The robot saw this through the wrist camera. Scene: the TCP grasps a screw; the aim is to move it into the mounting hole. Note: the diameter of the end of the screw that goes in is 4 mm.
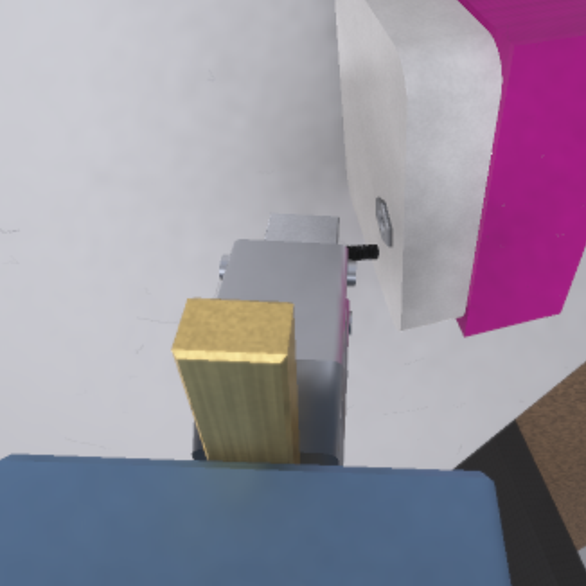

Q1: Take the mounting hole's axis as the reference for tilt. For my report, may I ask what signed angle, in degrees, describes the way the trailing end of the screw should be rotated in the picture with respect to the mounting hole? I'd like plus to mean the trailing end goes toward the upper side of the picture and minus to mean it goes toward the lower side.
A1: -9°
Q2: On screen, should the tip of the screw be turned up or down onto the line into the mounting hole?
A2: up
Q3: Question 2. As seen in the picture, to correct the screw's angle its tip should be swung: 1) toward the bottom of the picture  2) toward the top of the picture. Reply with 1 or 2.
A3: 2
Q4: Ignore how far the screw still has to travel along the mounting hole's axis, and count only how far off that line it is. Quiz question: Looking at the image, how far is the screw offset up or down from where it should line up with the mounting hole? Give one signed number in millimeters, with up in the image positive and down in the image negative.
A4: -7.0 mm
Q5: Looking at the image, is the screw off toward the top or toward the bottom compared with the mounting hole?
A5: It's off toward the bottom of the image.
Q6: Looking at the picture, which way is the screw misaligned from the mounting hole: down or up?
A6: Down
